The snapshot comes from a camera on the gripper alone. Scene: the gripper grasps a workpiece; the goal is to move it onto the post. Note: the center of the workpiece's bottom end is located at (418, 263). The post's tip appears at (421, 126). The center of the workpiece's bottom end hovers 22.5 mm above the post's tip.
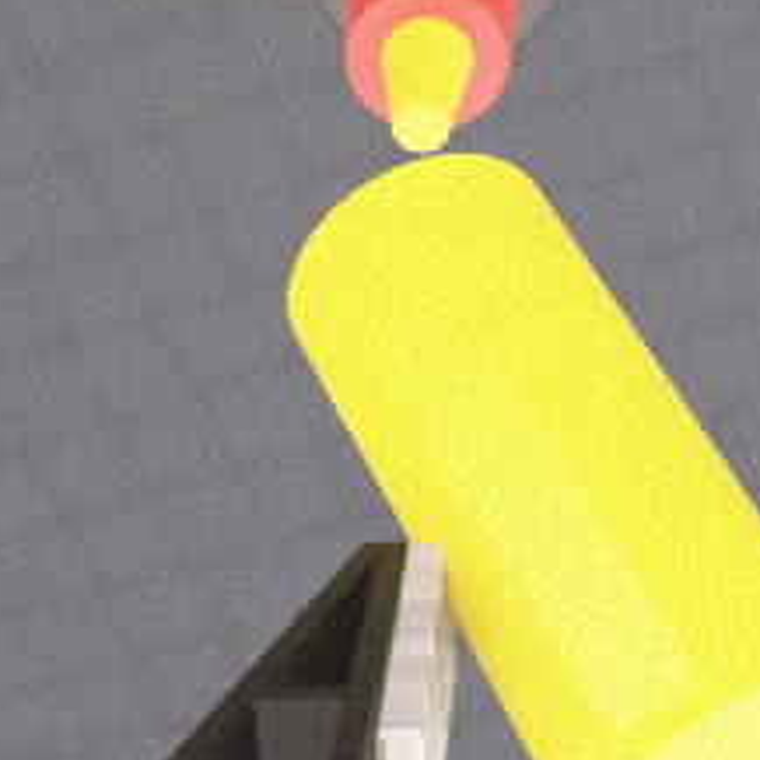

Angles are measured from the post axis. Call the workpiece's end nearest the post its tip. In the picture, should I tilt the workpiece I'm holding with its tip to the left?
No

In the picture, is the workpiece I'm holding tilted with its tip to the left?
Yes

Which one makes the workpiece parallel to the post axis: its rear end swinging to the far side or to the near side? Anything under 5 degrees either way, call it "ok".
Near side

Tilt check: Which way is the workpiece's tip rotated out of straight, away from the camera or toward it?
The tip is rotated 10° toward the camera.

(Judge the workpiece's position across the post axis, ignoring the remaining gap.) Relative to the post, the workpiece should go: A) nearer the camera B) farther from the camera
B

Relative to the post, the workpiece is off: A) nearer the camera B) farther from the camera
A

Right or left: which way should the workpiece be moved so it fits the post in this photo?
left

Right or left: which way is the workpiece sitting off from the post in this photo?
right
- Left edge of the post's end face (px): (393, 124)
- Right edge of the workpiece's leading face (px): (545, 234)
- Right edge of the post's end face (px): (449, 129)
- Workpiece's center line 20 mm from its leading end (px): (544, 468)
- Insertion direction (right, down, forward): [0.05, -0.52, 0.85]
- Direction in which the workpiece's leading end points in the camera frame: [-0.38, -0.63, 0.68]
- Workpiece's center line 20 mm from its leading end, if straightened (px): (404, 437)
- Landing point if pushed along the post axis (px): (431, 101)
